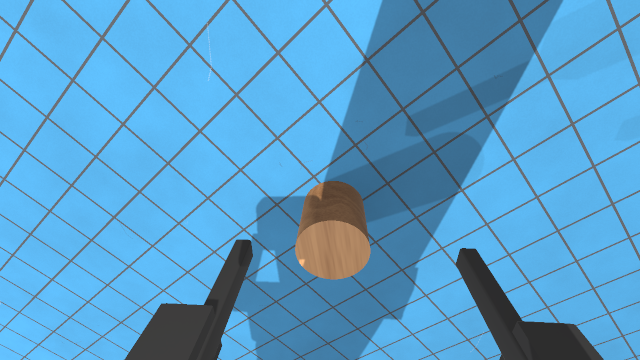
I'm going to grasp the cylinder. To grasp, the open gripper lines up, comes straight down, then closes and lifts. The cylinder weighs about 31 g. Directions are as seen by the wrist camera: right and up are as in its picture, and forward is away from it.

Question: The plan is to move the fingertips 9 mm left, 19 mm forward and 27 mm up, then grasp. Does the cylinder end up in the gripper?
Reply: No

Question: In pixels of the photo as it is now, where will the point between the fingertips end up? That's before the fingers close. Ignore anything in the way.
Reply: (331, 192)

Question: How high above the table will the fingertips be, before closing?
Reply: 28 mm

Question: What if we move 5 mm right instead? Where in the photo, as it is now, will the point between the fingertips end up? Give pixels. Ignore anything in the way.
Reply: (364, 252)

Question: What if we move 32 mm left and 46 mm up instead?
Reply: (282, 152)

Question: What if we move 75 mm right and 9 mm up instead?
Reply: (516, 233)

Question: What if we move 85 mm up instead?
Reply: (353, 68)
